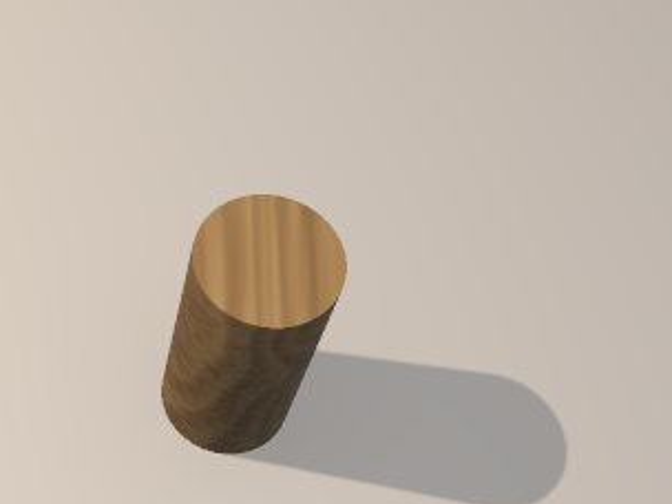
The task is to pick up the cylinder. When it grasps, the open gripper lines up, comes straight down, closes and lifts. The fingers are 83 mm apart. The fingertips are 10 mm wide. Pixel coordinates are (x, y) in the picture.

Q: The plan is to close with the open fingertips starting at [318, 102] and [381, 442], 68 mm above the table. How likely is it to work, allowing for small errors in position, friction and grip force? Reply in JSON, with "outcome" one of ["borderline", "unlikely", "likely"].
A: {"outcome": "unlikely"}
